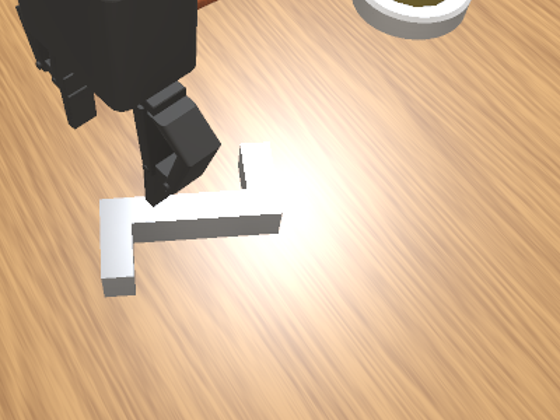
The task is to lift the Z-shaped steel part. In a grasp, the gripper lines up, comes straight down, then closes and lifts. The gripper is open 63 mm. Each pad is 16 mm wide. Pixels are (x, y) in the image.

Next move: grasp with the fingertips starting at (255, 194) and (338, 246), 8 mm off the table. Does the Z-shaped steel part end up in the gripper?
No
